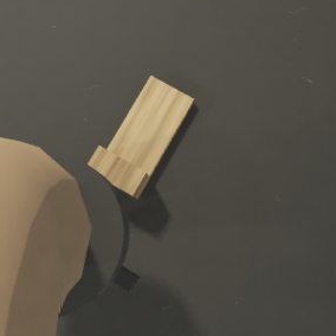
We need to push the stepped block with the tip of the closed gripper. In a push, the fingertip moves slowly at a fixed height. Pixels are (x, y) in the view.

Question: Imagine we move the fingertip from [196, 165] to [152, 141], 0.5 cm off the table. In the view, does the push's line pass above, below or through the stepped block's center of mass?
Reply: Above it

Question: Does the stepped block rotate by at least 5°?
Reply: Yes.
